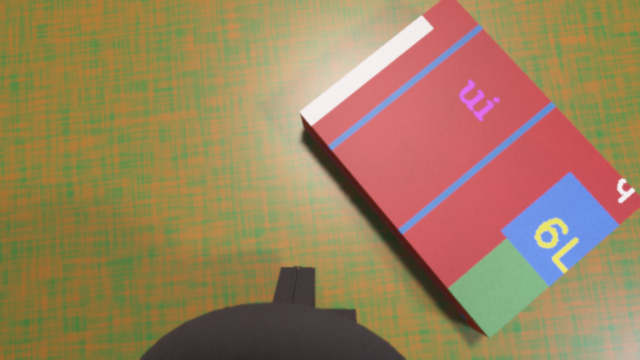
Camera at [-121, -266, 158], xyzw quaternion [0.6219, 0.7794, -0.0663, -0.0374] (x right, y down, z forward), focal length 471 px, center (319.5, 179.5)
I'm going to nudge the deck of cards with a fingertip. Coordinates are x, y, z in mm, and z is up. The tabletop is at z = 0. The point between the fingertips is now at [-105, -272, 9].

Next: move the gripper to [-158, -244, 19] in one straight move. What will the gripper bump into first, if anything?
The deck of cards

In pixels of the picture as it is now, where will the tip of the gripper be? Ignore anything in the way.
[429, 146]

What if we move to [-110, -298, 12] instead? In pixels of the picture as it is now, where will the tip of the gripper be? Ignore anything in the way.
[221, 265]

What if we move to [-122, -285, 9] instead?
[272, 235]
